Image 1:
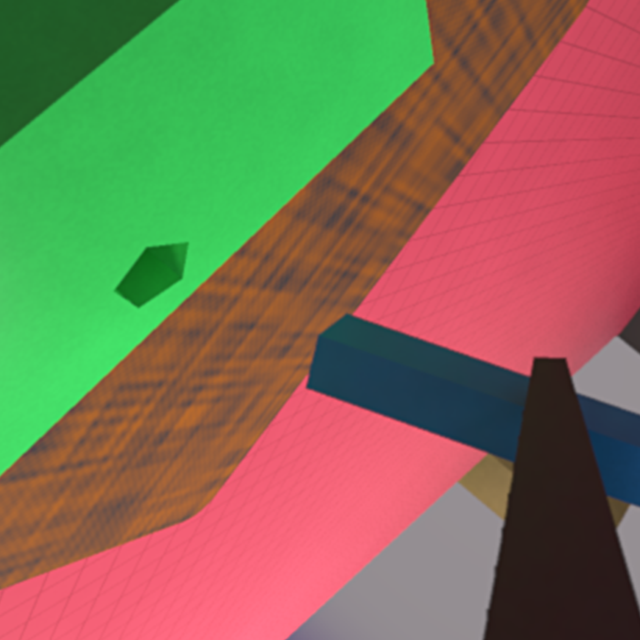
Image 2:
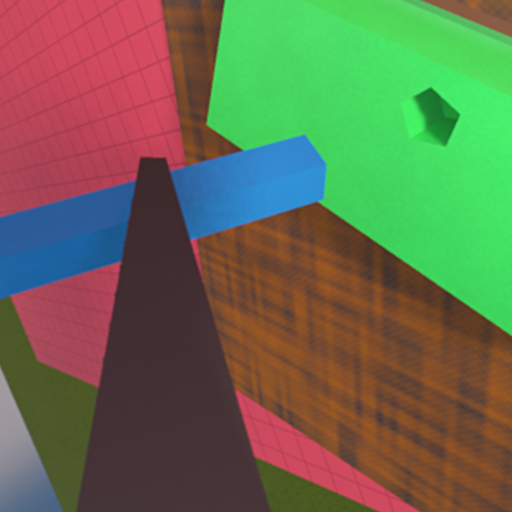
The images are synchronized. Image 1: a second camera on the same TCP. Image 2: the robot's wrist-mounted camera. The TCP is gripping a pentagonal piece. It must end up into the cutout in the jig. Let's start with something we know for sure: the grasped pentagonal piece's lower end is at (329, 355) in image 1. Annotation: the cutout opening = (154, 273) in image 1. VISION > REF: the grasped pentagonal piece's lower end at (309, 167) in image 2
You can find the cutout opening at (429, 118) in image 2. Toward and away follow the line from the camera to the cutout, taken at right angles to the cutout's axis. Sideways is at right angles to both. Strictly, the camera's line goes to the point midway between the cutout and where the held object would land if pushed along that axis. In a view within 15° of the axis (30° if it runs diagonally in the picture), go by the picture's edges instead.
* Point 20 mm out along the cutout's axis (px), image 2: (372, 152)
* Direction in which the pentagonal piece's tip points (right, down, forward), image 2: [0.93, -0.25, 0.28]
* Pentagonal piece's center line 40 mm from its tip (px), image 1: (600, 451)
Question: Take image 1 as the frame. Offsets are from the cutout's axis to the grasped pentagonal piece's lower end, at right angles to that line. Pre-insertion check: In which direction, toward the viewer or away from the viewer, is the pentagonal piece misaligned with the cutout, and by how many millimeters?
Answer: Toward the viewer, 4.1 mm
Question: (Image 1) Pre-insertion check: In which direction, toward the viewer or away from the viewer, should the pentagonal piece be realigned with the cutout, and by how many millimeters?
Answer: Away from the viewer, 4.1 mm
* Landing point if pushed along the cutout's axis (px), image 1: (178, 229)
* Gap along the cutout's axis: 28.6 mm
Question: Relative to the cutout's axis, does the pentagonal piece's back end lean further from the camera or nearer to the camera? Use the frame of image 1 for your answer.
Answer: Nearer
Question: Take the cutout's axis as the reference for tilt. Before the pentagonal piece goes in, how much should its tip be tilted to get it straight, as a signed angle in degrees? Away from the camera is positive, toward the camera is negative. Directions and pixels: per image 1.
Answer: -6°
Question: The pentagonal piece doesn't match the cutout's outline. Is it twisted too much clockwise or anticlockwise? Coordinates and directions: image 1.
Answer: anticlockwise
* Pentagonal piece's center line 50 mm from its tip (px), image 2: (41, 245)
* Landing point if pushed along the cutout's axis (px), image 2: (393, 119)
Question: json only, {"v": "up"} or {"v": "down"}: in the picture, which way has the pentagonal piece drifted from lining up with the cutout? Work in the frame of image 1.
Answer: {"v": "up"}
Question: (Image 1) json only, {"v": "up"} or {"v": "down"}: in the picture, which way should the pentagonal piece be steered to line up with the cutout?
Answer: {"v": "down"}
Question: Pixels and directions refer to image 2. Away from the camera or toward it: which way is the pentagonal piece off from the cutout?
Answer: away
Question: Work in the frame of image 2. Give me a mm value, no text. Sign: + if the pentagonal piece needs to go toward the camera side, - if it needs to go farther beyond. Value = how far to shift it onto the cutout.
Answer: 7.2
